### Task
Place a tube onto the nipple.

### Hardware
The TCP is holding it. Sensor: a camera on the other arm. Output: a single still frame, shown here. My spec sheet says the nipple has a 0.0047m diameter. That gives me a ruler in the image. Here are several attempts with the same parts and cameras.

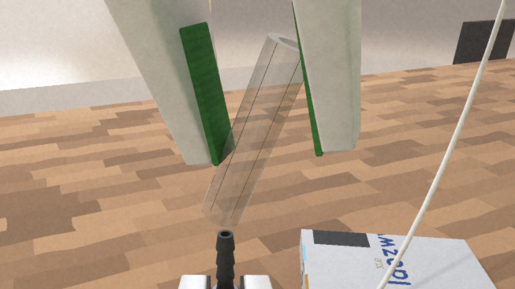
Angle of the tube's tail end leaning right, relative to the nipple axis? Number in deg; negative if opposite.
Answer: 19
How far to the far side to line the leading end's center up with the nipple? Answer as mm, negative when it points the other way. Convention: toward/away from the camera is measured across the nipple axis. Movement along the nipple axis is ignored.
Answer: -0.3
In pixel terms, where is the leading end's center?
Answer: [220, 213]
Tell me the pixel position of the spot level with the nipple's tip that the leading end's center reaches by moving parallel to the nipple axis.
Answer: [220, 233]
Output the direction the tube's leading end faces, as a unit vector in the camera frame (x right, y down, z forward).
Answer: [-0.32, 0.79, 0.53]
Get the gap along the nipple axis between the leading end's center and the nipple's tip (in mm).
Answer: 5.3

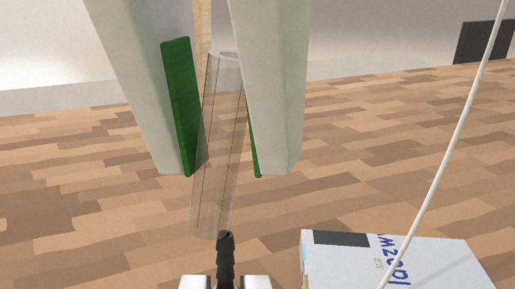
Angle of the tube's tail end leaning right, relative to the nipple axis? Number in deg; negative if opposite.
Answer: 8
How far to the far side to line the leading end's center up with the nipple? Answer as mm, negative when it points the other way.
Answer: -0.9
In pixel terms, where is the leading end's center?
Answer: [207, 229]
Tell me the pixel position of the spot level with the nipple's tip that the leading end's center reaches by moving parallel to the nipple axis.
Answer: [207, 232]
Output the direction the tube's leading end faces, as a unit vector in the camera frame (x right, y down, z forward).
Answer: [-0.14, 0.86, 0.50]
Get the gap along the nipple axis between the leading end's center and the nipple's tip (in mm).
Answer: 0.8

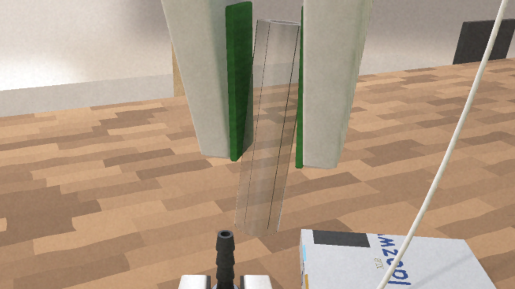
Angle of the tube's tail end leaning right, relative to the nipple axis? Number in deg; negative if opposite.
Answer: 5
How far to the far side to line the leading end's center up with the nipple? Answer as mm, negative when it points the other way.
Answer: 7.2
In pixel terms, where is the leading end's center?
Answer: [256, 225]
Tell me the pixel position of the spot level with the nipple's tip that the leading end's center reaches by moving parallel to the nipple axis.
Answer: [255, 252]
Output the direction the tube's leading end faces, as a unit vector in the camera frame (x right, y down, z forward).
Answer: [-0.09, 0.89, 0.44]
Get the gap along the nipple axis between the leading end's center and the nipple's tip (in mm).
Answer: 6.8

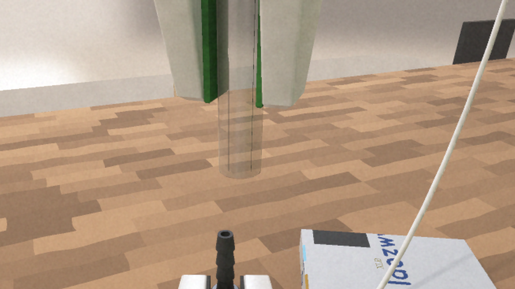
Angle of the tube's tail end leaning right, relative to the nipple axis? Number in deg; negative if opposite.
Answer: 0
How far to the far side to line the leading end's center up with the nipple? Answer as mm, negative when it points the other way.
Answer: -2.6
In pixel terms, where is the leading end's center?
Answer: [239, 170]
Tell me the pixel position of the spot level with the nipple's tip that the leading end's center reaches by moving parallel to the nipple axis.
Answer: [238, 228]
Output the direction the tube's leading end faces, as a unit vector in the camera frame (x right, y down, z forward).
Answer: [0.01, 0.89, 0.46]
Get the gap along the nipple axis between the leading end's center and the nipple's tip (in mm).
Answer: 15.2

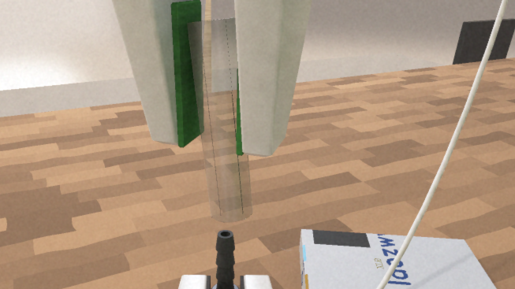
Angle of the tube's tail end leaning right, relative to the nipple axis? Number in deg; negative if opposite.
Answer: -6
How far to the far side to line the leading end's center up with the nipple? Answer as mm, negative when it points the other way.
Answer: 2.0
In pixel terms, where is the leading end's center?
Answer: [231, 213]
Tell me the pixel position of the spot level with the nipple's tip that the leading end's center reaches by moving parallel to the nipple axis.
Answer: [231, 238]
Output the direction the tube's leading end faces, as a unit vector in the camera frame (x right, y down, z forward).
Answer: [0.10, 0.91, 0.39]
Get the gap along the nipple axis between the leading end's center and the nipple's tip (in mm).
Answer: 6.7

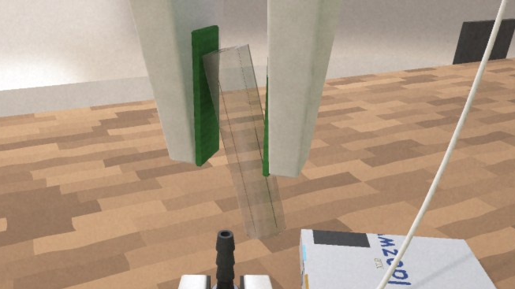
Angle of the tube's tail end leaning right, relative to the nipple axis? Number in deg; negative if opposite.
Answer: -14
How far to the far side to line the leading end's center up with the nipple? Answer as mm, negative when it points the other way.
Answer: 1.0
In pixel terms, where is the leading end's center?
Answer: [266, 229]
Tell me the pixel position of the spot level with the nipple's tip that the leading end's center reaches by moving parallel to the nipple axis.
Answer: [265, 237]
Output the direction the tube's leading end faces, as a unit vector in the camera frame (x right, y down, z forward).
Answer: [0.24, 0.90, 0.38]
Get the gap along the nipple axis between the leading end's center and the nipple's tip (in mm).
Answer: 2.2

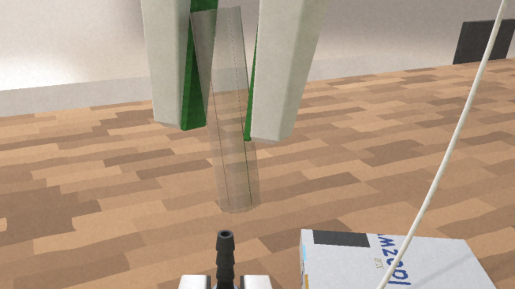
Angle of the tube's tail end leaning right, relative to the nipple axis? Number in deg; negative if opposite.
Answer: -8
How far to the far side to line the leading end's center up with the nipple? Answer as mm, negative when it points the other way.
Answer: 1.1
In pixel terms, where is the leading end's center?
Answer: [240, 204]
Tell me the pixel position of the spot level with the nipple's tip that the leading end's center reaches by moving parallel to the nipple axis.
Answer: [239, 236]
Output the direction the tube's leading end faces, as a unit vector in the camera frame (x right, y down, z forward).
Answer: [0.13, 0.90, 0.42]
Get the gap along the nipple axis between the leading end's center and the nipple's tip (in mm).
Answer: 8.6

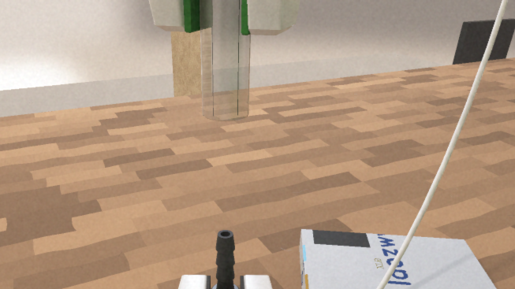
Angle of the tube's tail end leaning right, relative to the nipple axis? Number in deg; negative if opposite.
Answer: 0
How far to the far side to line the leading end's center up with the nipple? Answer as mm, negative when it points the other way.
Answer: 0.0
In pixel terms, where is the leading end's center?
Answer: [225, 114]
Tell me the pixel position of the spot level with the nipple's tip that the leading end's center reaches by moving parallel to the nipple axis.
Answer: [225, 233]
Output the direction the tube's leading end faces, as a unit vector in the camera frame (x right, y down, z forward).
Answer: [0.00, 0.89, 0.46]
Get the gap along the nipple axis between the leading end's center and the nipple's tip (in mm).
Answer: 28.8
